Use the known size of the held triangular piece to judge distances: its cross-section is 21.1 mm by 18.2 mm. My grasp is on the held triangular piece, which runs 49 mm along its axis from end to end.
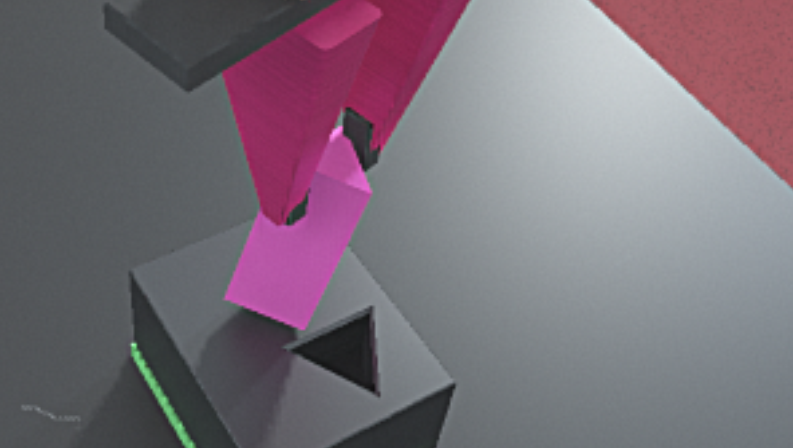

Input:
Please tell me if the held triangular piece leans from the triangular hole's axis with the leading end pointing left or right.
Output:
left
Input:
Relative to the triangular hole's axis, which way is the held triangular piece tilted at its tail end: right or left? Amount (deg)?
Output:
right, 12.8°
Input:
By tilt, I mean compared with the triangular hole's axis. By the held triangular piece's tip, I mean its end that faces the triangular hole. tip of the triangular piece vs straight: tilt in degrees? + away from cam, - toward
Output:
-4.7°
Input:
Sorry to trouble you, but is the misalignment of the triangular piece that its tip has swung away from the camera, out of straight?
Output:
No
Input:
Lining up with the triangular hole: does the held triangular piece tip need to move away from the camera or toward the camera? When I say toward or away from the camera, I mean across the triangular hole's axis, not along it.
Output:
toward
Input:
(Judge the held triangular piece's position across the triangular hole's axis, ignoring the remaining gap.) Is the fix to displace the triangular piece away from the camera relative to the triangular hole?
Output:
No
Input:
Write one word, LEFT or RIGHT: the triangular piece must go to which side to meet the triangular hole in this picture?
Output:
RIGHT
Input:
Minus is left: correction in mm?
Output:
19.6 mm
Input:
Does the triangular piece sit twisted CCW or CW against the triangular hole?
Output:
It sits twisted 14.3° CCW.
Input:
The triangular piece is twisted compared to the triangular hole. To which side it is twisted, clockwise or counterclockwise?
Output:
Counterclockwise
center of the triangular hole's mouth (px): (344, 349)
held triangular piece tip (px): (270, 297)
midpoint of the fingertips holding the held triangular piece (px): (322, 184)
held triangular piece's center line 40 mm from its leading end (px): (319, 187)
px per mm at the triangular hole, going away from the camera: 3.4
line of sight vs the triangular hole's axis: 34.3°
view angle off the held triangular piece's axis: 42.1°
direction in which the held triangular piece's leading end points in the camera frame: [-0.26, 0.67, 0.70]
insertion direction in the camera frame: [-0.03, 0.65, 0.76]
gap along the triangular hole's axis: 3.1 mm
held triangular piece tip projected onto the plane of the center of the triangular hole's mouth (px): (269, 304)
